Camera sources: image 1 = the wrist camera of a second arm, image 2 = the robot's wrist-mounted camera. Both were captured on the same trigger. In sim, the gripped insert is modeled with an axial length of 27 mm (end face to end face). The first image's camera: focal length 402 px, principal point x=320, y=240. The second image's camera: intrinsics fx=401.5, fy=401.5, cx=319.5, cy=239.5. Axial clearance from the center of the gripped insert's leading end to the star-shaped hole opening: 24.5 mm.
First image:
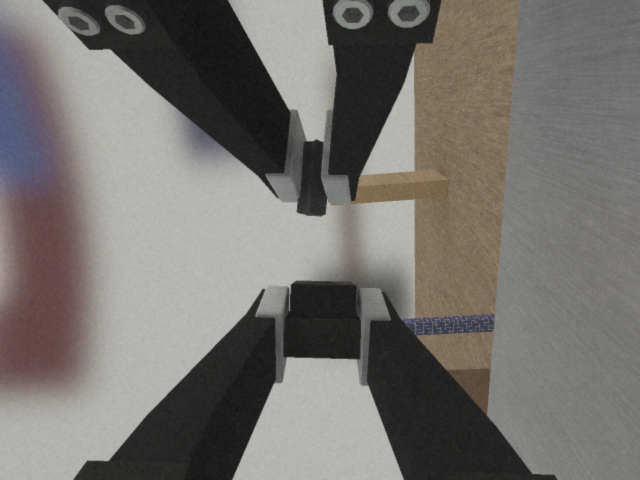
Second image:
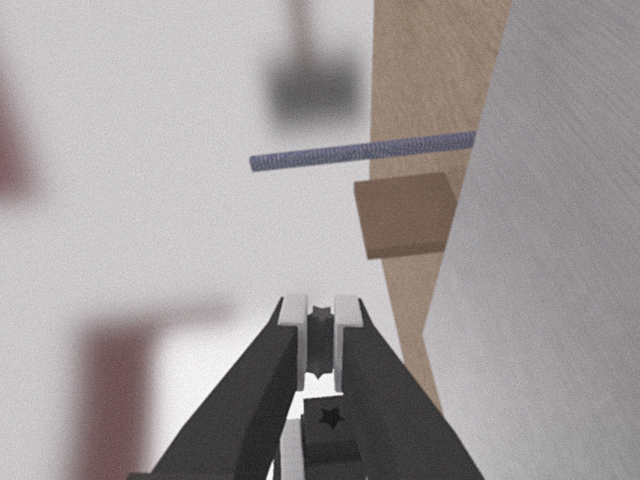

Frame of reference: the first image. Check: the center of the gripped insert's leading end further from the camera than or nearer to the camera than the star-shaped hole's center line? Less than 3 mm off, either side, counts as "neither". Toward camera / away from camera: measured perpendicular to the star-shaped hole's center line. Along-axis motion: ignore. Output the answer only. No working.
neither

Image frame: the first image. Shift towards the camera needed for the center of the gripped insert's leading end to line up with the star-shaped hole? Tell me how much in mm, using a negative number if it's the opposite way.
1.0

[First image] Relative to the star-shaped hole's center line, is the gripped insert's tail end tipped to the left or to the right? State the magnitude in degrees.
right, 4 deg

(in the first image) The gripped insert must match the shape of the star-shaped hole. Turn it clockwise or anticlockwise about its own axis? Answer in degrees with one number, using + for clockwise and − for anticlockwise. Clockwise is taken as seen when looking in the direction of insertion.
-7

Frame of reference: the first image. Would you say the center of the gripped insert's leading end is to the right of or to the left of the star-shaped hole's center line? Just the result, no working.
left

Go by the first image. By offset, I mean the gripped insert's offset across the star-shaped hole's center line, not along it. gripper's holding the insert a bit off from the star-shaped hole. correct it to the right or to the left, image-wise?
to the right
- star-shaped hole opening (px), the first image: x=323, y=282
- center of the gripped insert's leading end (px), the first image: x=311, y=214
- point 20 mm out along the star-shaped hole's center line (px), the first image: x=325, y=227
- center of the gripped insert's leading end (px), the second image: x=318, y=370
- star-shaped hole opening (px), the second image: x=331, y=416
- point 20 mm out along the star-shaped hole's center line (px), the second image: x=331, y=379
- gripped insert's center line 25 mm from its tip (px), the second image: x=321, y=316
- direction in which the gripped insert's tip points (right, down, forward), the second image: [-0.05, 0.90, 0.43]
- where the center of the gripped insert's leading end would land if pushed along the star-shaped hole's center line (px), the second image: x=319, y=416
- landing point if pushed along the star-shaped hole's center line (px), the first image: x=310, y=282

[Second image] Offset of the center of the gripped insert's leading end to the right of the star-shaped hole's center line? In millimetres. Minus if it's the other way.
-5.0
